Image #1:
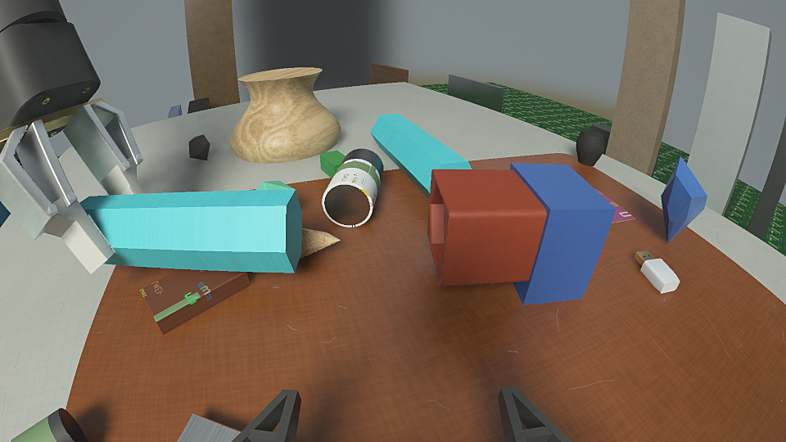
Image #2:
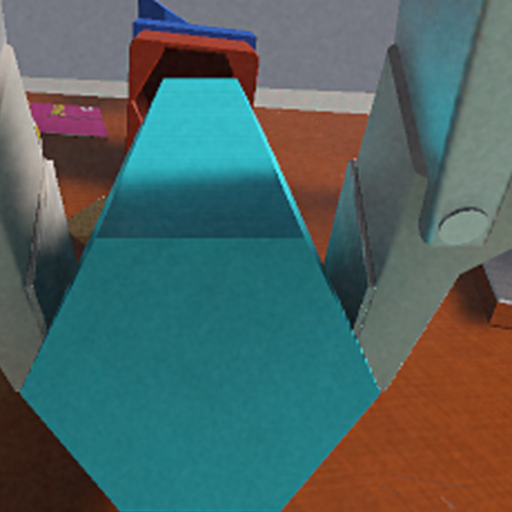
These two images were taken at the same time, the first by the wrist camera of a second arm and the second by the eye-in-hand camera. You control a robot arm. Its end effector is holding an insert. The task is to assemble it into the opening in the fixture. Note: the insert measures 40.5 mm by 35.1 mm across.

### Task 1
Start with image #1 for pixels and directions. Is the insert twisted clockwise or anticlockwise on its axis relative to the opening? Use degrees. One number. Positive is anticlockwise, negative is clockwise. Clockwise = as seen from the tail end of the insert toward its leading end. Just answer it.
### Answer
5.8

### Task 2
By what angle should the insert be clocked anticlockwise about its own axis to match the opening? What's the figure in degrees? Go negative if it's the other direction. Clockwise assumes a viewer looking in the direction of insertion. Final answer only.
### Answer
-5.8

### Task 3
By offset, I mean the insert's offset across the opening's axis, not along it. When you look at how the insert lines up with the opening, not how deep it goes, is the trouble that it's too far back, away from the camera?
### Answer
No

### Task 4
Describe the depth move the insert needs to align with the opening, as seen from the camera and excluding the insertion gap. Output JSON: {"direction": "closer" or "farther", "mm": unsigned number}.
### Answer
{"direction": "farther", "mm": 2.3}

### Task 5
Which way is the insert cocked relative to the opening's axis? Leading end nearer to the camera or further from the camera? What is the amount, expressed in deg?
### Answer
0.4 degrees nearer

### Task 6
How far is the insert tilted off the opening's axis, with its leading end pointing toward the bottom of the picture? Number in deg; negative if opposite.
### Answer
1.0
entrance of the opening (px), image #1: (436, 225)
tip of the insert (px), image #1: (294, 231)
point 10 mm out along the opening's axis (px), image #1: (415, 225)
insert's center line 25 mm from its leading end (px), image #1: (246, 230)
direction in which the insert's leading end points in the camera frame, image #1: [1.00, 0.00, 0.05]
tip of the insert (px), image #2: (200, 147)
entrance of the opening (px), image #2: (190, 107)
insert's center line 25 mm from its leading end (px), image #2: (200, 166)
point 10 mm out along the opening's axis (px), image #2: (190, 112)
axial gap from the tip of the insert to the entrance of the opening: 68.9 mm
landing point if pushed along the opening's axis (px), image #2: (197, 108)
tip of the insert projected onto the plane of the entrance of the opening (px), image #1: (437, 228)
